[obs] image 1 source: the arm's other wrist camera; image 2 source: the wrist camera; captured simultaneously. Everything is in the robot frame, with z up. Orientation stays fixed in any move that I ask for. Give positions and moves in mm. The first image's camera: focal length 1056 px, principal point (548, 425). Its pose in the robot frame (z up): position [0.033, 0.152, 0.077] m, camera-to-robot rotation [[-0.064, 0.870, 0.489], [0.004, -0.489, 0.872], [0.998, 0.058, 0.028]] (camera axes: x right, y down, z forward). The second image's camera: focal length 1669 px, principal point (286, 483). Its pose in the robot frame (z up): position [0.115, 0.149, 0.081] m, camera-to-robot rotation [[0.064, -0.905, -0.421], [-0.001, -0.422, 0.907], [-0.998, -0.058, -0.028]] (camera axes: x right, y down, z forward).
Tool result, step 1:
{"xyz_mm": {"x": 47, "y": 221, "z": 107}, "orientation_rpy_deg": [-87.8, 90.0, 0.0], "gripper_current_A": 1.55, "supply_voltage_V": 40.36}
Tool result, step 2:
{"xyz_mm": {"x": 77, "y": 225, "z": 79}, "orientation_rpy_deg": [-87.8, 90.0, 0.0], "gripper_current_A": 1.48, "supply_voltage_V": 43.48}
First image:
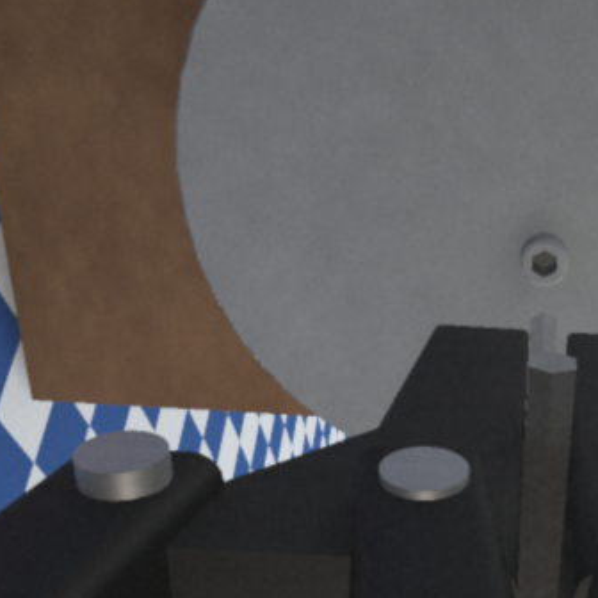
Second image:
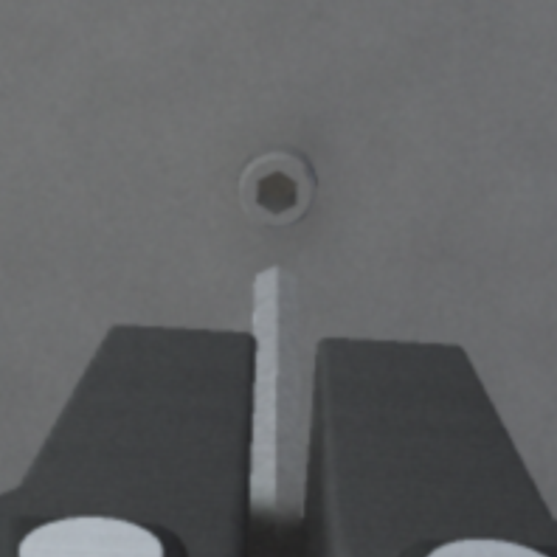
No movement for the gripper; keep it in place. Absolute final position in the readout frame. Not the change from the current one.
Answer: {"x": 77, "y": 225, "z": 79}

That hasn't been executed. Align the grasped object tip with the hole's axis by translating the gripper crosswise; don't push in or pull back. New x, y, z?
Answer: {"x": 77, "y": 225, "z": 79}
